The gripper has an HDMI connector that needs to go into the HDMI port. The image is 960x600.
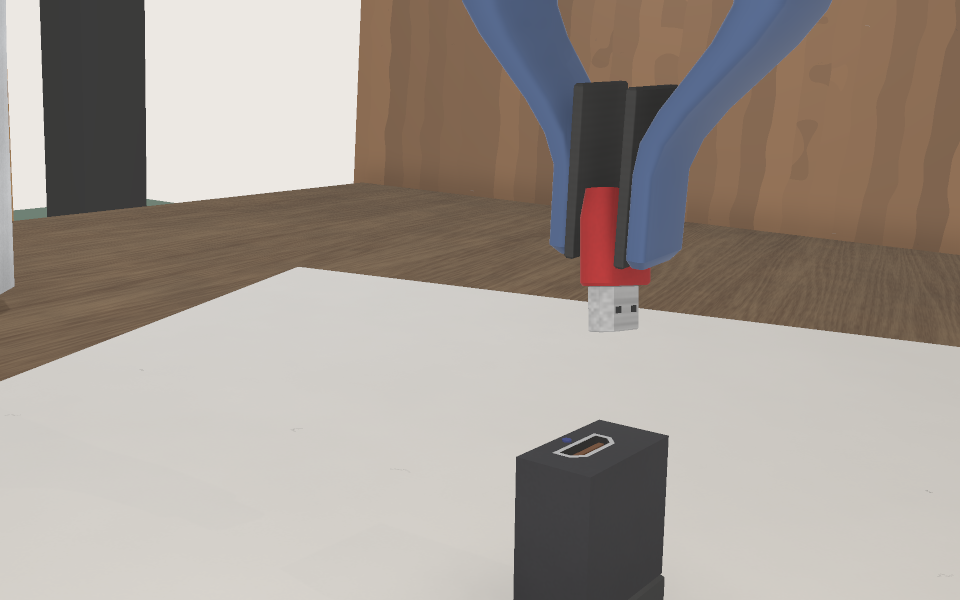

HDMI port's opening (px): (587, 446)
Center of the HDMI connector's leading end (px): (616, 330)
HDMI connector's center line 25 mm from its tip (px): (616, 204)
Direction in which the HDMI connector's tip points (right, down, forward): [0.01, 1.00, 0.03]
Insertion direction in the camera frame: [-0.01, 0.98, 0.18]
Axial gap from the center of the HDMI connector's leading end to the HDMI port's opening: 25.5 mm
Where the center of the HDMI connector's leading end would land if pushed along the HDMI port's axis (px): (611, 452)
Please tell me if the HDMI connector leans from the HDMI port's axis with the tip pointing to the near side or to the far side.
Near side
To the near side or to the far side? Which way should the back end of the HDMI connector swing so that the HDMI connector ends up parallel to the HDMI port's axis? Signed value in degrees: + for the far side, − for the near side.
-8.0
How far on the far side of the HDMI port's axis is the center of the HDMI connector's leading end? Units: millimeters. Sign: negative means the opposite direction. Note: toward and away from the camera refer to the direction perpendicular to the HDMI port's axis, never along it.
-2.8
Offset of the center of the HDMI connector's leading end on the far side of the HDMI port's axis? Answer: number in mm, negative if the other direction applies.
-2.8
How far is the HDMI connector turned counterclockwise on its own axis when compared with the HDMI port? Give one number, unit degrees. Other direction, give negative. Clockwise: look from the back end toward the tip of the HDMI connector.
0.0
